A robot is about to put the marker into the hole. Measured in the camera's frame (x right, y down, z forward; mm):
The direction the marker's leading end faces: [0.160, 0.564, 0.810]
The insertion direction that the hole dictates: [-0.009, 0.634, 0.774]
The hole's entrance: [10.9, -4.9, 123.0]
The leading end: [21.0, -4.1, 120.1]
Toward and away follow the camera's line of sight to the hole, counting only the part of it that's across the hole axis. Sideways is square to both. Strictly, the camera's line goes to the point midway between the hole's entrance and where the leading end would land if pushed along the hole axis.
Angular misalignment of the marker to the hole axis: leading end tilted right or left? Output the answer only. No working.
Right

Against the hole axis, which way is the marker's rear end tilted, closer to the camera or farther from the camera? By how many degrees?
6 deg closer

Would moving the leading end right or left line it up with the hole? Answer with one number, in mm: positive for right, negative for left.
-10.4

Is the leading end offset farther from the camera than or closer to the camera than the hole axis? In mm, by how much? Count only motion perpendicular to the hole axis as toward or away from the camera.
0.3 mm closer
